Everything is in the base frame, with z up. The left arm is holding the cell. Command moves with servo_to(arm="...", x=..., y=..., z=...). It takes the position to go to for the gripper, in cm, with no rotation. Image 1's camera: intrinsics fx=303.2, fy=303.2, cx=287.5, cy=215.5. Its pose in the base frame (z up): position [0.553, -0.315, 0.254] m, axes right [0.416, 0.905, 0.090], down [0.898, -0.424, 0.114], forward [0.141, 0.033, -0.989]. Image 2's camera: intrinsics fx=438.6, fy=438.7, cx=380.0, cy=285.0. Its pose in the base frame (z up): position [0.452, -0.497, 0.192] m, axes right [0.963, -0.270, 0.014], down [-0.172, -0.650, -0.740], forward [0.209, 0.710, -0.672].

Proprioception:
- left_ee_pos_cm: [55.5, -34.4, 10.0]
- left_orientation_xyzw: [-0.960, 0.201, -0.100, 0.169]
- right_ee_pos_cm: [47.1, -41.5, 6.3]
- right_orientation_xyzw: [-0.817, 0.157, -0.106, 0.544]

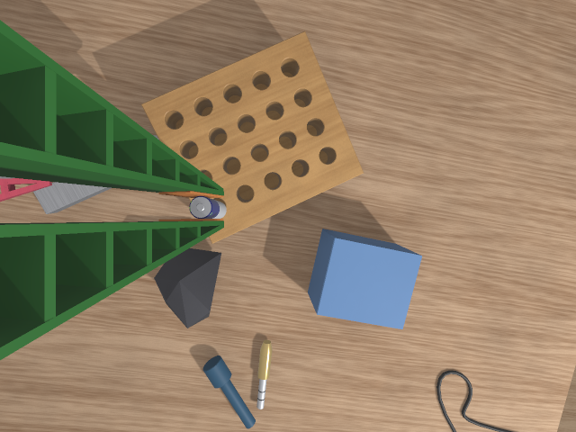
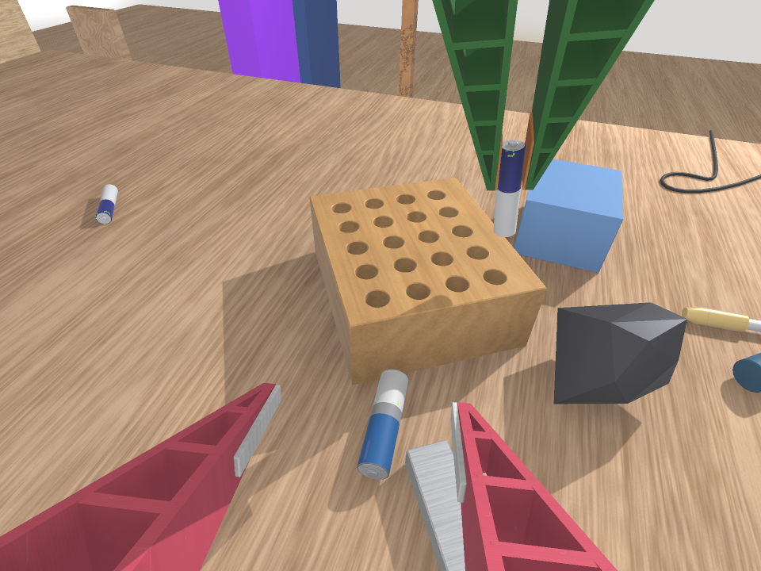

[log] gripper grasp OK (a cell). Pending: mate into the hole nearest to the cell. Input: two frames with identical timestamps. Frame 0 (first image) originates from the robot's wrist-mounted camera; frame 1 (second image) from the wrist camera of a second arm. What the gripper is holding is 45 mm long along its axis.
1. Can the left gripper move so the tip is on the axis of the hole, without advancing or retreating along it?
servo_to(arm="left", x=55.3, y=-34.8, z=10.0)
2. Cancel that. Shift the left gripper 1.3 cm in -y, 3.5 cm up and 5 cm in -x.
servo_to(arm="left", x=50.5, y=-35.7, z=13.5)
